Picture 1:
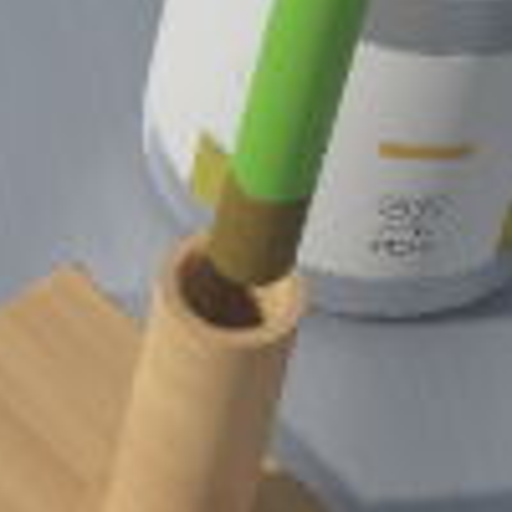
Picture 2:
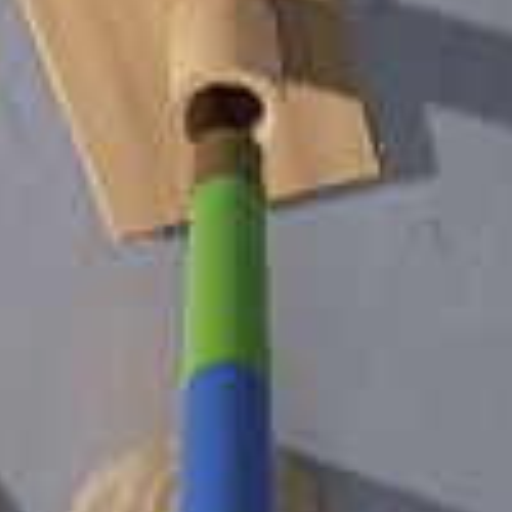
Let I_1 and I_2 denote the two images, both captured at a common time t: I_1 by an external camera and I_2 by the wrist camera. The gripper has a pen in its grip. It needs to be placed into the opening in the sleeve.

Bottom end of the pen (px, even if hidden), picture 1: (250, 256)
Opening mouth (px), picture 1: (232, 286)
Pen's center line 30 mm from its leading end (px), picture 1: (305, 57)
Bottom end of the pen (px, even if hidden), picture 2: (228, 154)
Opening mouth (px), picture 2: (229, 120)
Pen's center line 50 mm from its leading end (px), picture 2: (227, 383)
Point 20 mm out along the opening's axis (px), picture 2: (232, 186)
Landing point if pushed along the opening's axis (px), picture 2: (227, 133)
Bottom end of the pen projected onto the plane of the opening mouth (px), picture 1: (238, 301)
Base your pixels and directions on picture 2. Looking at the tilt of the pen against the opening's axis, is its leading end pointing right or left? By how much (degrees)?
Right, 1.2 degrees
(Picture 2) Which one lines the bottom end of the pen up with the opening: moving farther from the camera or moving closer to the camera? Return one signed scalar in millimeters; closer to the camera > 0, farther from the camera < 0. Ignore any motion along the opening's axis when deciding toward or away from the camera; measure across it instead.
1.7
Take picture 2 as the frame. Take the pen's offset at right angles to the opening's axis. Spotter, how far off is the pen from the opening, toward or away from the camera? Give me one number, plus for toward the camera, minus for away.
-1.7 mm
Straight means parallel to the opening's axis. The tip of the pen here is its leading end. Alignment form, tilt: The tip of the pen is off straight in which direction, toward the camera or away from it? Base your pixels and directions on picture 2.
The tip is off straight by 2.7° toward the camera.
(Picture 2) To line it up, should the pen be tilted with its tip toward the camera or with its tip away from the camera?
Tilt it 2.7° with its tip away from the camera.
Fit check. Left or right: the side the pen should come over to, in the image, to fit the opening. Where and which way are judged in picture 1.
Left
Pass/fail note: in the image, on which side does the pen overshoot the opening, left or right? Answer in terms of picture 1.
Right
